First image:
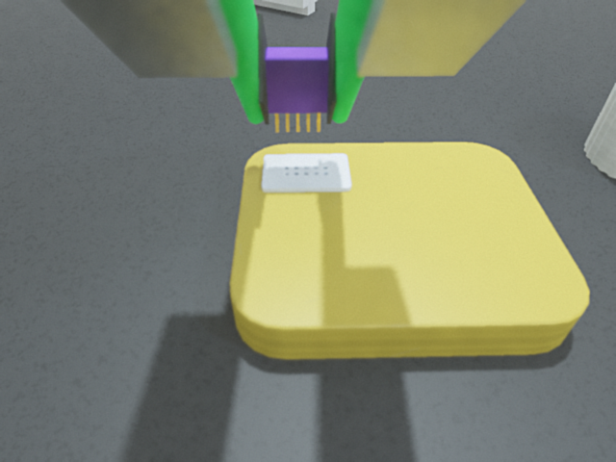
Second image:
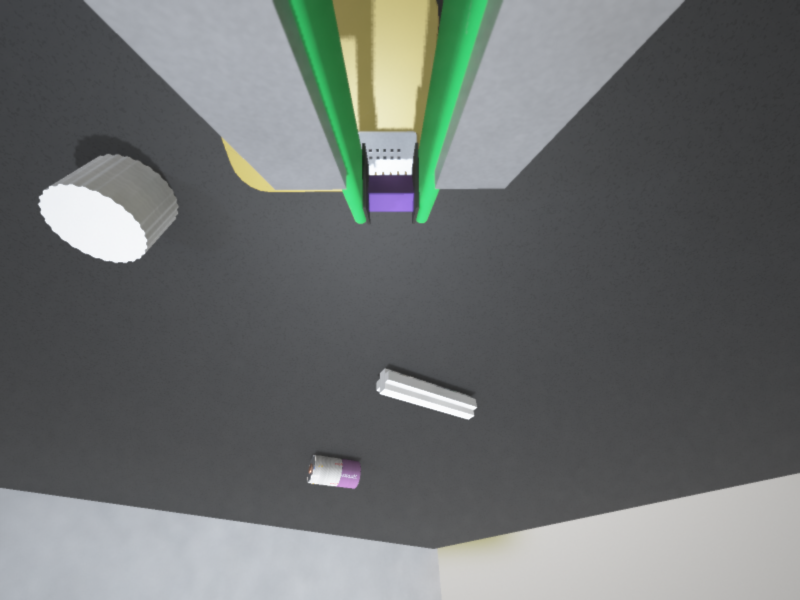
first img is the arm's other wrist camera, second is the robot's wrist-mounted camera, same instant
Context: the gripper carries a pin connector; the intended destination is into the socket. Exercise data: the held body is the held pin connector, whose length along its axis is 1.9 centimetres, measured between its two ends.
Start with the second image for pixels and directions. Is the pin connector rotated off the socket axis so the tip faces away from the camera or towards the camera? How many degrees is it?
0.0 deg
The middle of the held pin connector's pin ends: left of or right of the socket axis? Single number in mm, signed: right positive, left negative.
2.0
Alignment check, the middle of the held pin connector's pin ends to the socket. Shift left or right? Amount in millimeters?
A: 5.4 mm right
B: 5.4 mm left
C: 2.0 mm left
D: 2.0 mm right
C
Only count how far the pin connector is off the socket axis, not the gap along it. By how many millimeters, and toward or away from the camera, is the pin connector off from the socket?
3.3 mm away from the camera.
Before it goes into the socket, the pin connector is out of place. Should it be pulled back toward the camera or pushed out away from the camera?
Pulled back
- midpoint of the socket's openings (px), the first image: (306, 170)
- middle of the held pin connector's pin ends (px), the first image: (298, 128)
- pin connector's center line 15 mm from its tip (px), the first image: (297, 69)
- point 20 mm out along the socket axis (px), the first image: (306, 99)
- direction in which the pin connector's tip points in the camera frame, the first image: [0.00, 0.72, 0.69]
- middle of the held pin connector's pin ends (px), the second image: (390, 176)
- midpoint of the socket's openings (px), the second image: (384, 154)
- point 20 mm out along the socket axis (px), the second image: (384, 178)
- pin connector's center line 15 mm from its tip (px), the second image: (390, 196)
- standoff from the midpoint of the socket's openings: 10.5 mm
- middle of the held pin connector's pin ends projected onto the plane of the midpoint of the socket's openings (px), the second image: (390, 163)
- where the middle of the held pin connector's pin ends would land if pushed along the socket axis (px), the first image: (298, 163)
